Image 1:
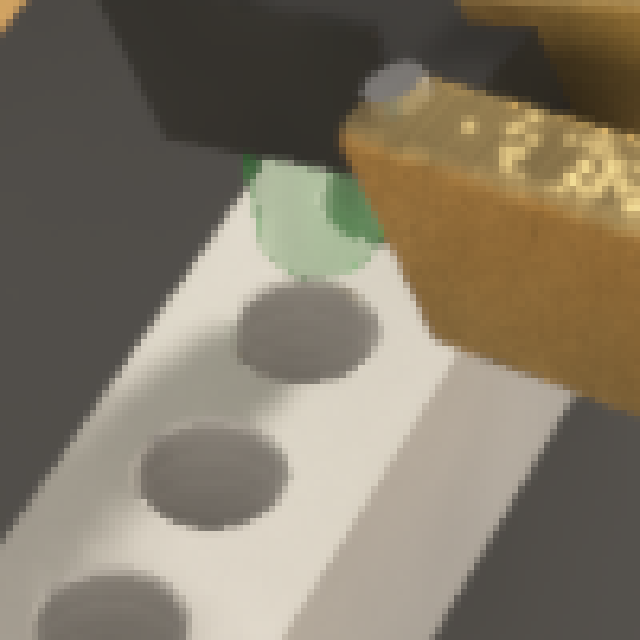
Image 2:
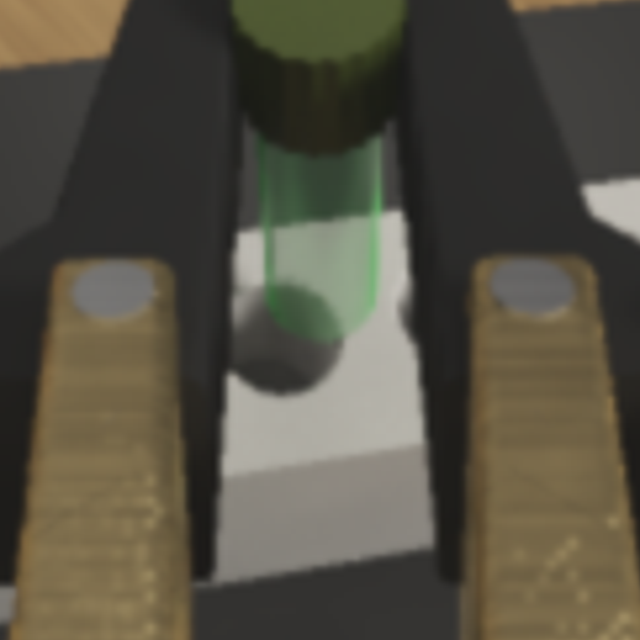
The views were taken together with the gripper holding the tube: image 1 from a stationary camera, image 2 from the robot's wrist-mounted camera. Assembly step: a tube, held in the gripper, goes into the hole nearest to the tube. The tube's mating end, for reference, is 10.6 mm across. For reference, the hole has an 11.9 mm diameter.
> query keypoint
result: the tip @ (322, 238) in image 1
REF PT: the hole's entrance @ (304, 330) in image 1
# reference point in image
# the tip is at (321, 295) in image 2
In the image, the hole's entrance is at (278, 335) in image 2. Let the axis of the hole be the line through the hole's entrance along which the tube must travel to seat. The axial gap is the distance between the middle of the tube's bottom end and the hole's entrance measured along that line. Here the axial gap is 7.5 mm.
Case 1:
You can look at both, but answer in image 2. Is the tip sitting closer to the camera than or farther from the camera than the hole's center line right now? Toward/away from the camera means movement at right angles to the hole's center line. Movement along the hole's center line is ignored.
Farther
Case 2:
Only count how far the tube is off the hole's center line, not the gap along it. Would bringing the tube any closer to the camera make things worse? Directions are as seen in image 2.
No
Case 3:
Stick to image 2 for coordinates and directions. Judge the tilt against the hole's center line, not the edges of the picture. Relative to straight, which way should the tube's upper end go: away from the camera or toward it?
Its upper end should go toward the camera.
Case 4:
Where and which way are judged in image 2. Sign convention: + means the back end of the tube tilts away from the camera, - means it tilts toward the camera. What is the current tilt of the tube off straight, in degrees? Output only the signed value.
+3
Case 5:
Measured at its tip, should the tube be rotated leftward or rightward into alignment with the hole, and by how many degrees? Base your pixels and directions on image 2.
Leftward, 7°
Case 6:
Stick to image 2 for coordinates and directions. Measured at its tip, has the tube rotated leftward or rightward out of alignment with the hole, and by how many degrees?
Rightward, 7°
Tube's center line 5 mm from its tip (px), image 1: (315, 196)
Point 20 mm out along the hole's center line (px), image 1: (306, 153)
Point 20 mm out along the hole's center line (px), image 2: (295, 238)
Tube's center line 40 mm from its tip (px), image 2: (317, 22)
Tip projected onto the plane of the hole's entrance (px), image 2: (314, 329)
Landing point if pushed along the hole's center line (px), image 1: (321, 302)
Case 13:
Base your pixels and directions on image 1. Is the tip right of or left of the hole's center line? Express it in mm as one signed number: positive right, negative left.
1.4
